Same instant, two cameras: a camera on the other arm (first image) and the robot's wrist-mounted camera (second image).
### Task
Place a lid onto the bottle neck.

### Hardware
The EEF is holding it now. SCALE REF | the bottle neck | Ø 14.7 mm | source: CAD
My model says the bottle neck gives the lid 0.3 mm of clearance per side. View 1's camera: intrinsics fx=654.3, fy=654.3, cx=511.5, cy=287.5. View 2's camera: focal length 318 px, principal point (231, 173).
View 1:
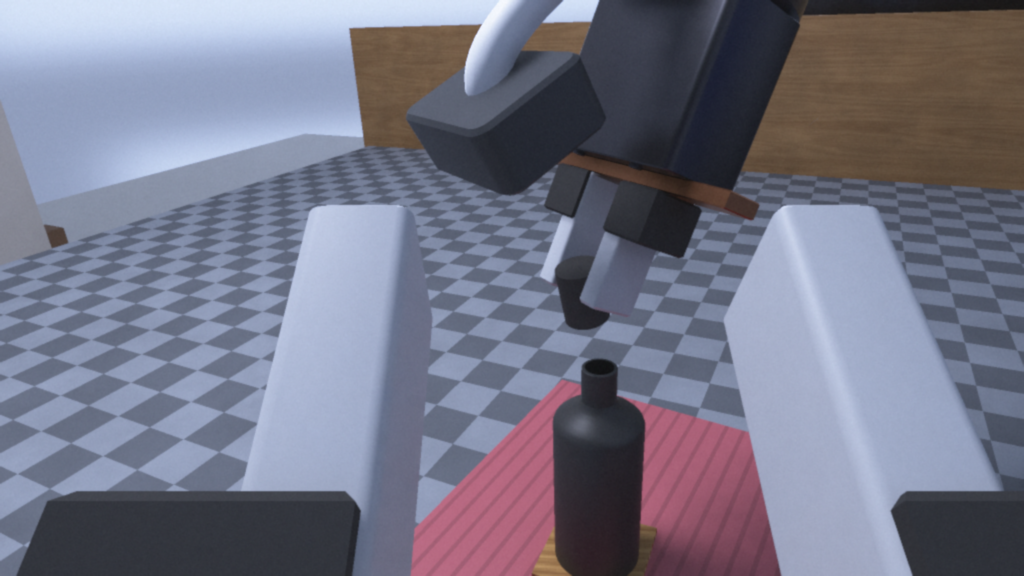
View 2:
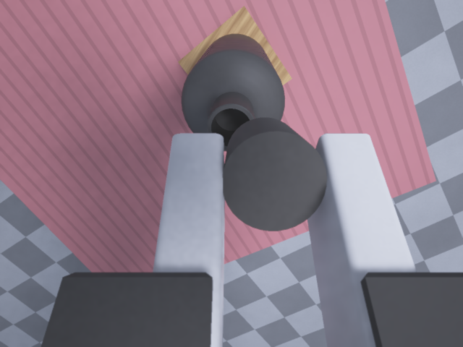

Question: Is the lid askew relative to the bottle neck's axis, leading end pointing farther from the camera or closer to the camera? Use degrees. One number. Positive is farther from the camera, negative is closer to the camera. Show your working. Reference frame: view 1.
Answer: Leading end at (587, 317)
20 mm back along its center line: (579, 274)
If it were straight, that would be at (587, 271)
The difference has a component of 2.4 px closer to the camera
At about 0.99 px/mm, that's 2.4 / 0.99 = 2.4 mm
Its tail end leans asin(2.4 / 20) = 7° that way, so its leading end points farther from the camera
Answer: 7

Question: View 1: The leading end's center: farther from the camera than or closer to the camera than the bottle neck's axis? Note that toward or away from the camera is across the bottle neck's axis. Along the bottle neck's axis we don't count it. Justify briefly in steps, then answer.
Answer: View 1: leading end at (587, 317), bottle neck at (599, 367)
View 2: leading end at (263, 154), bottle neck at (231, 128)
Let g be the gap along the axis, d the offset away from view 1's camera, and s the offset to the right in view 1
s ≈ -5.0 mm
In view 1 it looks 19.7 mm out along the axis: 0.86 g + 0.51 d + 0.01 s = 19.7
In view 2 it looks 8.4 mm across the axis (right is positive): 0.84 d - 0.54 s = 8.4
Solving: g = 18.9 mm, d = 6.8 mm
Answer: farther

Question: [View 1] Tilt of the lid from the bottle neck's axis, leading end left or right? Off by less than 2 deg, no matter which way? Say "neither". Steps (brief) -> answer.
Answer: Leading end at (587, 317)
20 mm back along its center line: (579, 274)
If it were straight, that would be at (587, 271)
The difference has a component of 8.7 px left
At about 2.59 px/mm, that's 8.7 / 2.59 = 3.4 mm
Its tail end leans asin(3.4 / 20) = 10° that way, so its leading end points right
Answer: right
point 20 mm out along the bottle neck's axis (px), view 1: (600, 322)
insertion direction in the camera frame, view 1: [0.04, 0.91, 0.40]
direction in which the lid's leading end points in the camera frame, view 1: [0.22, 0.85, 0.48]
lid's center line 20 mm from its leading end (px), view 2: (272, 178)
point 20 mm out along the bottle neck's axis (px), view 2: (229, 156)
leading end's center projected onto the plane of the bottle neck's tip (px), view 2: (259, 128)
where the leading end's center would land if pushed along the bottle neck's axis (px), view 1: (587, 358)

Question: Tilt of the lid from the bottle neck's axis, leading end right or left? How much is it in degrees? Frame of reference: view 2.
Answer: left, 1 deg

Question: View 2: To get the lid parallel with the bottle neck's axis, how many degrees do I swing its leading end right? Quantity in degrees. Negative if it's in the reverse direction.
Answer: 1
